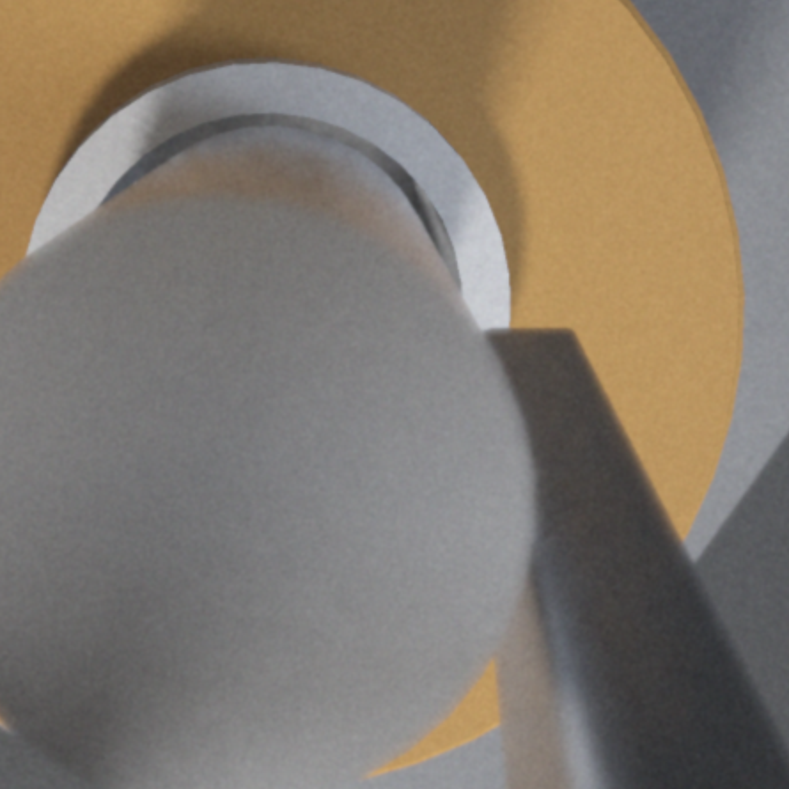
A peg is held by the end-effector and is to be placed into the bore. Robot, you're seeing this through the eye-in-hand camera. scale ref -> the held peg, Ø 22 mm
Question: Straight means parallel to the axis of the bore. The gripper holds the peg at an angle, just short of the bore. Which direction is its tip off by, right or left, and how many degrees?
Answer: Right, 3.2 degrees
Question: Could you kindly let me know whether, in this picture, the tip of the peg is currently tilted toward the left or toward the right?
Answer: The tip is tilted toward the right.
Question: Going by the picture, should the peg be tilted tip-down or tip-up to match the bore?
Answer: tip-up
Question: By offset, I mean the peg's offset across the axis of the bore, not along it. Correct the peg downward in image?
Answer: Yes
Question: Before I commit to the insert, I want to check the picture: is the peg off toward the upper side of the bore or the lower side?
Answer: It's off toward the upper side in the picture.
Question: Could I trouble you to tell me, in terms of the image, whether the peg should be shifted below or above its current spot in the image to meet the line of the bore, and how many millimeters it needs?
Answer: Below, 2 mm
